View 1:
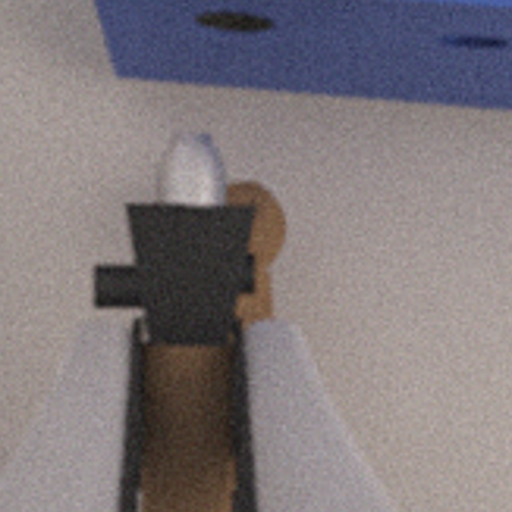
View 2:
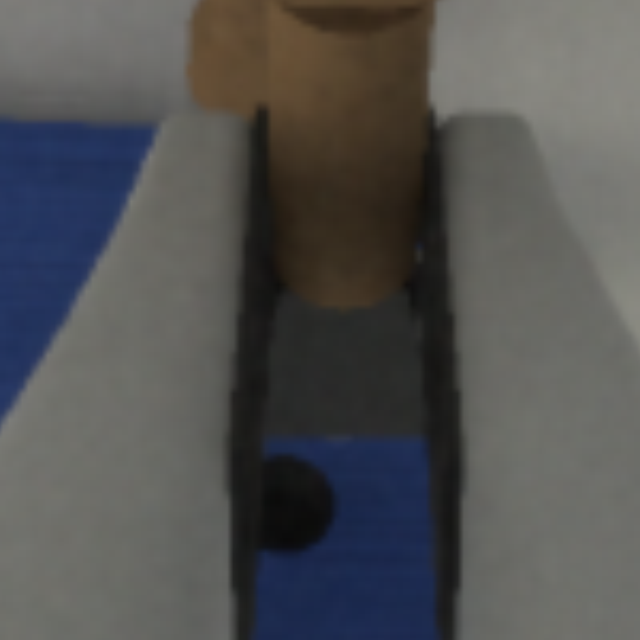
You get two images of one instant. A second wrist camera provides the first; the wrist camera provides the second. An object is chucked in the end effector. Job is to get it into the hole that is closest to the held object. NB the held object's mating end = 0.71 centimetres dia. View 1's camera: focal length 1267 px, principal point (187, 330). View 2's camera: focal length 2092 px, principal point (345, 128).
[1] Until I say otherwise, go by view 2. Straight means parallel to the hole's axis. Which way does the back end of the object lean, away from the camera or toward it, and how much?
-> Away from the camera, 5 degrees.
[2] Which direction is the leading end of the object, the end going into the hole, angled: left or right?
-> right
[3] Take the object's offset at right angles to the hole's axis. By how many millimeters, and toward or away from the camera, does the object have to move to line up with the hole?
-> 2.3 mm toward the camera.
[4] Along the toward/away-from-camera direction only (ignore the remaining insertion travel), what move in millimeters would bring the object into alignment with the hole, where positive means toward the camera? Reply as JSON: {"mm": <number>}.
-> {"mm": 2.3}
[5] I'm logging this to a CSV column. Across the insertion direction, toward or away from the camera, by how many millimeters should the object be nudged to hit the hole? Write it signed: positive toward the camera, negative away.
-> 2.3
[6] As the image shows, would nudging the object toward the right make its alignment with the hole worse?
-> Yes
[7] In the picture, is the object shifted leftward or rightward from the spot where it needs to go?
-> It's shifted rightward.
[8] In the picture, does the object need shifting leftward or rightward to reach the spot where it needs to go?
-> It needs shifting leftward.
